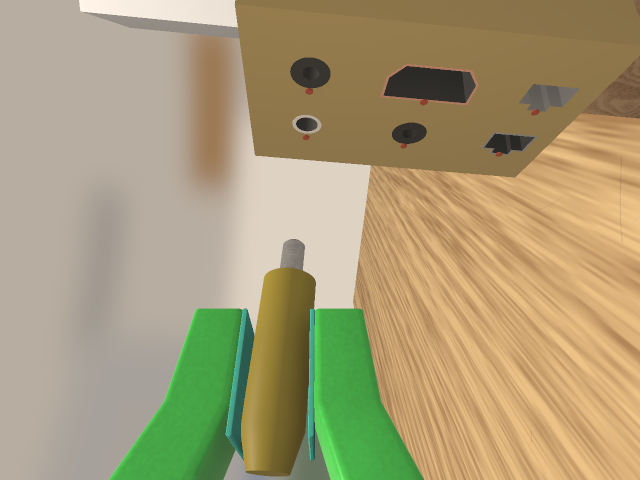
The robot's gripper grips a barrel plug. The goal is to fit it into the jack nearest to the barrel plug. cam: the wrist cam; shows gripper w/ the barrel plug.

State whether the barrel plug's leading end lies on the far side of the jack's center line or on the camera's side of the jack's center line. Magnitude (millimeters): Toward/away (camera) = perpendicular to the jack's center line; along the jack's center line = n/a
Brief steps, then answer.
Tip at (294, 243), jack at (306, 124)
Gap along the axis ≈ 37.8 mm
Pushed straight in, it lands at (304, 120)
Its miss has a component of 4.0 px towards the camera
Scale that way ≈ 2.23 px/mm
Offset = 4.0 / 2.23 = 1.8 mm
=> camera's side, 1.8 mm
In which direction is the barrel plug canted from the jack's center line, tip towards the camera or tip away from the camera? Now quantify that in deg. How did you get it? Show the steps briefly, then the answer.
If it were straight, the barrel plug would be seen about 69° from end-on
It's seen about 55° from end-on
Its back end leans 69 - 55 = 14° towards the camera, so its tip points away from the camera
=> away, 14°
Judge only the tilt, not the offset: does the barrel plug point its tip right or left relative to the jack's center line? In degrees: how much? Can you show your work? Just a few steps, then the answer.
Tip at (294, 243)
50 mm back along its center line: (267, 473)
If it were straight, that would be at (276, 472)
The difference has a component of 7.4 px left
At about 5.28 px/mm, that's 7.4 / 5.28 = 1.4 mm
Its back end leans asin(1.4 / 50) = 2° that way, so its tip points right
=> right, 2°
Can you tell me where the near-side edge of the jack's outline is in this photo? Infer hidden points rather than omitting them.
(307, 117)
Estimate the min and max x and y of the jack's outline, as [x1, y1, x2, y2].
[296, 117, 317, 131]
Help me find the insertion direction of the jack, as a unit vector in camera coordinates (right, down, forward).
[0.05, -0.93, 0.37]
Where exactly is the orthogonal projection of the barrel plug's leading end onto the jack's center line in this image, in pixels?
(297, 246)
